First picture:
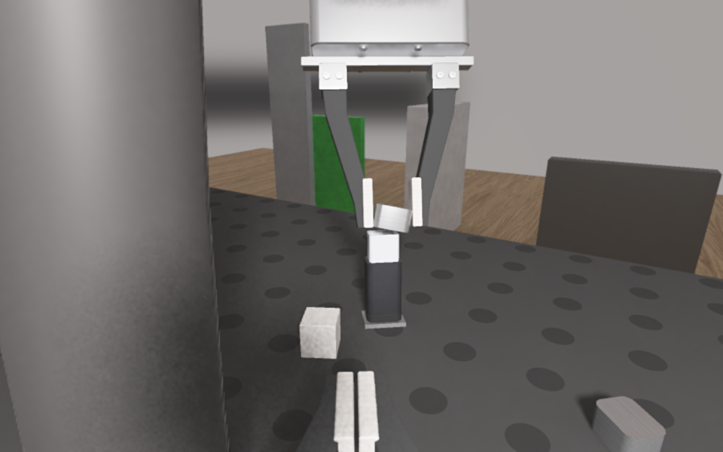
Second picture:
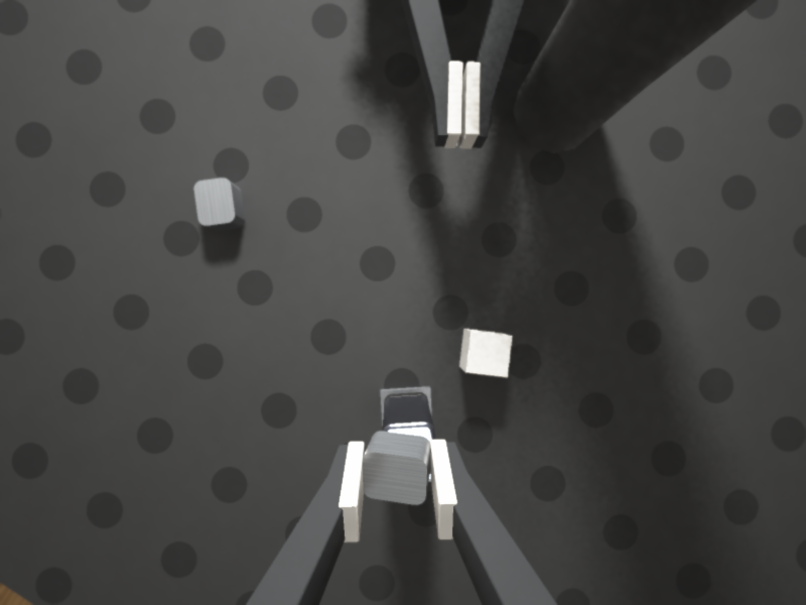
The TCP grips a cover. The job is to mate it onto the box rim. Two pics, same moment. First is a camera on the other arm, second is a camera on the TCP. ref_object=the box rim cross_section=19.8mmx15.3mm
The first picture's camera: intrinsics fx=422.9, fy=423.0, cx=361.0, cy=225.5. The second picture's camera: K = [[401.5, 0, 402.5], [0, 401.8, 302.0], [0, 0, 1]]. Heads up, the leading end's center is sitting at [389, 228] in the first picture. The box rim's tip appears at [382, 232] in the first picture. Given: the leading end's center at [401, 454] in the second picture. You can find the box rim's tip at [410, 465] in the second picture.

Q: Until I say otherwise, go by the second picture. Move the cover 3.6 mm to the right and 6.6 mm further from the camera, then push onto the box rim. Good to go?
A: Not yet. Swing the cover's back end 11.8° to the right and 6.4° nearer to the camera, pivoting on its leading end. Turn it 5.4° anticlockwise, as seen from its back end. Then make that move, and guide it straight on.
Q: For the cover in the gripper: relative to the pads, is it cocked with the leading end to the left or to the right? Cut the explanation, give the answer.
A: Right
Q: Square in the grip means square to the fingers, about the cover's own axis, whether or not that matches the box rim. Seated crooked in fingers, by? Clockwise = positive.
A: +2.4°
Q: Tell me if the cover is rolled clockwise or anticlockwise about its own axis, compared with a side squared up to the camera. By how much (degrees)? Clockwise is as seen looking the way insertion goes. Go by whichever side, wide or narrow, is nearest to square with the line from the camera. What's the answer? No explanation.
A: 13.9° anticlockwise
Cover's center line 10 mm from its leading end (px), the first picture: [392, 213]
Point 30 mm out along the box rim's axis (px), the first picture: [382, 188]
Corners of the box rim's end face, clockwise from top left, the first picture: [366, 230], [395, 229], [399, 234], [369, 235]
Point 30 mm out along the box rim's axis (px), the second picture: [414, 510]
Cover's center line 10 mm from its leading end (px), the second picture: [396, 470]
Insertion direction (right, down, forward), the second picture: [-0.02, -0.10, 0.99]
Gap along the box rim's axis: 4.1 mm
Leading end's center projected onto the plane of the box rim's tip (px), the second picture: [401, 450]
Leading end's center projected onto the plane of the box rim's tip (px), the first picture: [389, 234]
